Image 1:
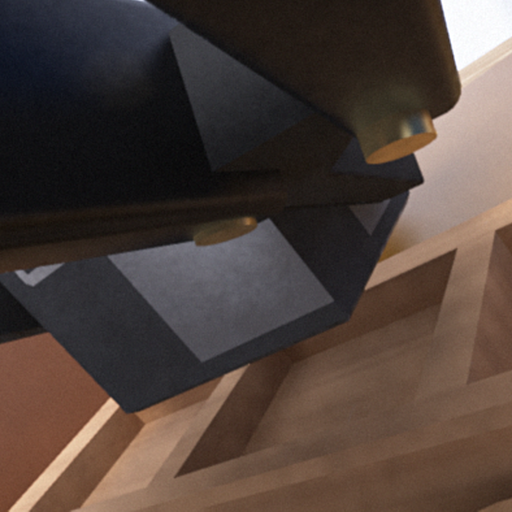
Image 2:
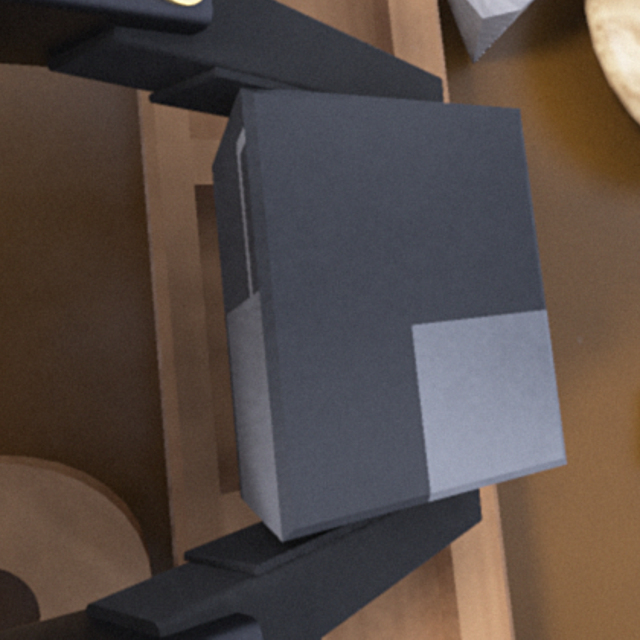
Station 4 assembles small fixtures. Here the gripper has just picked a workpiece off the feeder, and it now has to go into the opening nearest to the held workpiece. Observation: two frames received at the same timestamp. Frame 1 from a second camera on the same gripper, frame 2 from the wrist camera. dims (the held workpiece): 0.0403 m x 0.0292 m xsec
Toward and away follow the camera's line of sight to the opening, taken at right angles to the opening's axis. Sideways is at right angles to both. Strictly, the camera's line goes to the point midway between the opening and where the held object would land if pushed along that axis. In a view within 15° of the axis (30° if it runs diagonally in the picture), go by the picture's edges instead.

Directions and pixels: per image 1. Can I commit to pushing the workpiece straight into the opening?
Yes. It's lined up and straight, so guide it straight in.
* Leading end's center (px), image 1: (277, 304)
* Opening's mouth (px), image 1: (321, 358)
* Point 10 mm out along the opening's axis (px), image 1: (278, 307)
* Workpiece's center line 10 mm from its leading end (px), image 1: (233, 250)
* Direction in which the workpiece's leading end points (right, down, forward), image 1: [0.58, 0.79, 0.22]
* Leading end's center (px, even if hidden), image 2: (346, 316)
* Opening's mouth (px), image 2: (324, 323)
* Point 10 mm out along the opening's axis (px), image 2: (342, 317)
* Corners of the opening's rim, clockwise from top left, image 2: (193, 184), (409, 185), (439, 445), (220, 494)
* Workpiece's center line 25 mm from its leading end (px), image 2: (410, 295)
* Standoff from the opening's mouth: 10.4 mm
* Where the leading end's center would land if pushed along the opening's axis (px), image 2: (327, 322)
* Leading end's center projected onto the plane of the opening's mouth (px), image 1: (321, 357)
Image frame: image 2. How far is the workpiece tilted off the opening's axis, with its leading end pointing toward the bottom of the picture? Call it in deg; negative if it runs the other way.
0
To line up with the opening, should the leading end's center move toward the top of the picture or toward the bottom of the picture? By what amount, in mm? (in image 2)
Down, 0.2 mm
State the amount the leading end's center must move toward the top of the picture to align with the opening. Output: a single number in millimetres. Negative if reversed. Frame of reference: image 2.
-0.2
